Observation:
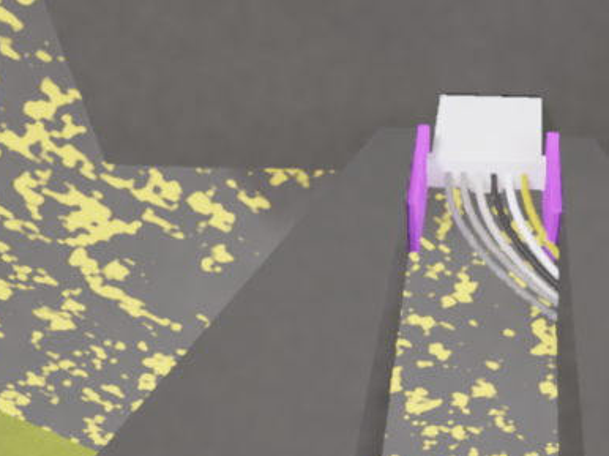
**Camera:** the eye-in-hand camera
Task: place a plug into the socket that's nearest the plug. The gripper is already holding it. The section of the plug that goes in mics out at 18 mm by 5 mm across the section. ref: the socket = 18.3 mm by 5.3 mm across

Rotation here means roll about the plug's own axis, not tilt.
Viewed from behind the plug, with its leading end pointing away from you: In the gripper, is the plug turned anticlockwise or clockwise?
Anticlockwise
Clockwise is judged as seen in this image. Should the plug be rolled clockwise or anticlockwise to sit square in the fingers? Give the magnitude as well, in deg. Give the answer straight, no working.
2° clockwise
